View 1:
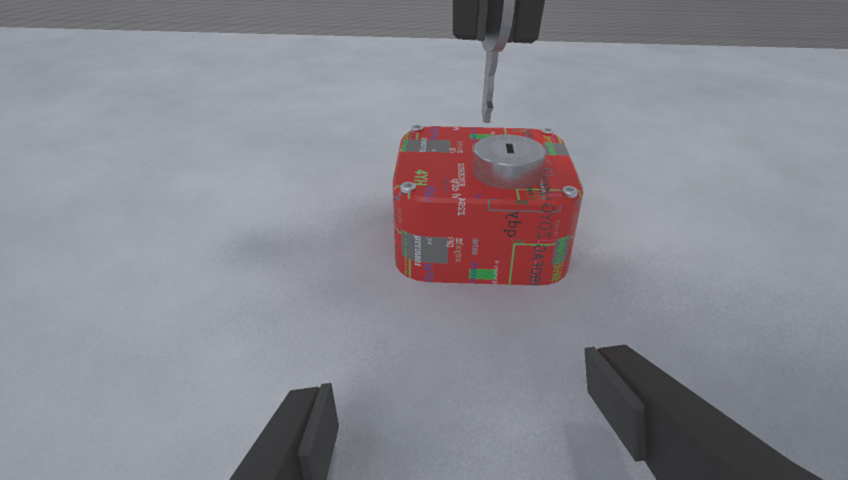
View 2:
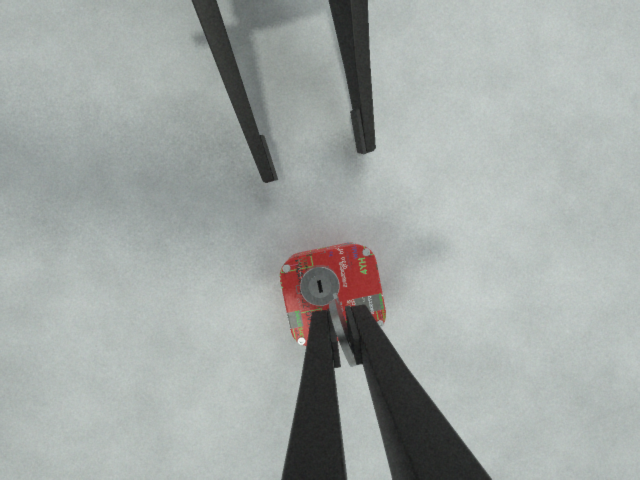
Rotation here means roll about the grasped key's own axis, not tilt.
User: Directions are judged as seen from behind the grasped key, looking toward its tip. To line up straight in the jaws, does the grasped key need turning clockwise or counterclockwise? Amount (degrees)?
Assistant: clockwise, 13.9 degrees
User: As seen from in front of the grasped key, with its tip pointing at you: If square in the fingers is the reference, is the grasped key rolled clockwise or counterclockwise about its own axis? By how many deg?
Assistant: clockwise, 13.9 degrees
